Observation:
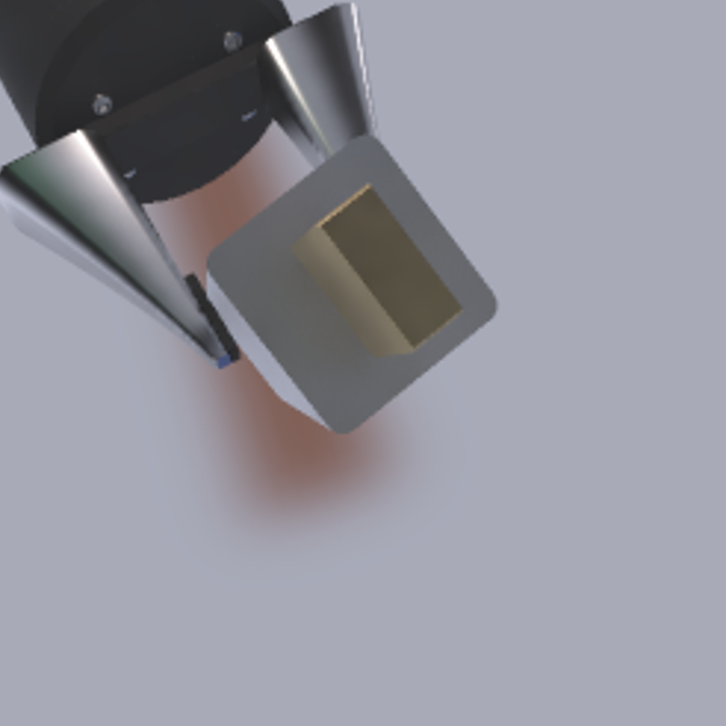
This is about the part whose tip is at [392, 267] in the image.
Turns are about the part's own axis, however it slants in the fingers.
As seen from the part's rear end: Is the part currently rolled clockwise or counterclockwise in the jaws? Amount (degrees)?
11° clockwise
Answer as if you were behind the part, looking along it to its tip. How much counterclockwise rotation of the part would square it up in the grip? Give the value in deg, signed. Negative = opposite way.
11
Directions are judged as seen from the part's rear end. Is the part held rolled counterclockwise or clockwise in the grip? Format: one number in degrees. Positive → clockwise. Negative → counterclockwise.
11
